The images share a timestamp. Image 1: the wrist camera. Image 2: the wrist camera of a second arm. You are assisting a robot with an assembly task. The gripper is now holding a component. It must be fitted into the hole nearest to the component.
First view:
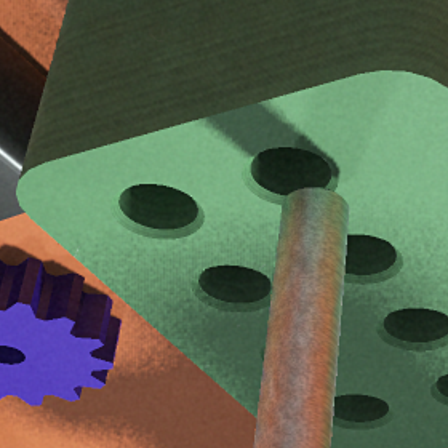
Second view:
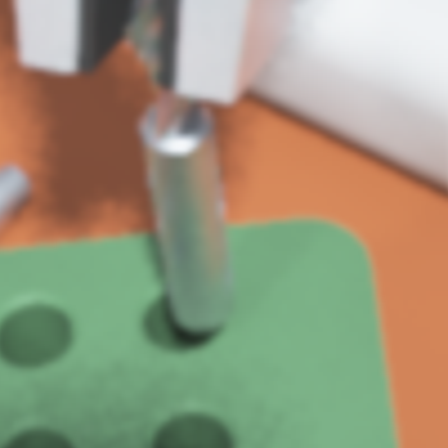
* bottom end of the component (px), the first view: (316, 202)
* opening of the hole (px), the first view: (290, 177)
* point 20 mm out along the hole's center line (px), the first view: (269, 359)
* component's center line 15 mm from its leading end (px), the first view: (302, 339)
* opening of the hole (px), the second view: (181, 314)
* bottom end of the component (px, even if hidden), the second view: (203, 307)
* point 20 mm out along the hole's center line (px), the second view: (161, 188)
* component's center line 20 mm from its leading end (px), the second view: (184, 179)
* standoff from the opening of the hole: 2.7 mm
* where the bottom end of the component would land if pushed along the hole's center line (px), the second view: (206, 323)
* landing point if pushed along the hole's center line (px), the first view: (318, 180)
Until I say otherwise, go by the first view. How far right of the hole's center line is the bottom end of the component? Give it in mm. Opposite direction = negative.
2.7
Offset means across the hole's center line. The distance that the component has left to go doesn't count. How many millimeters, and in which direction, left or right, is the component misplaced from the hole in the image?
2.7 mm, right
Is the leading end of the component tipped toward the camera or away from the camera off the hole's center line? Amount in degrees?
0°
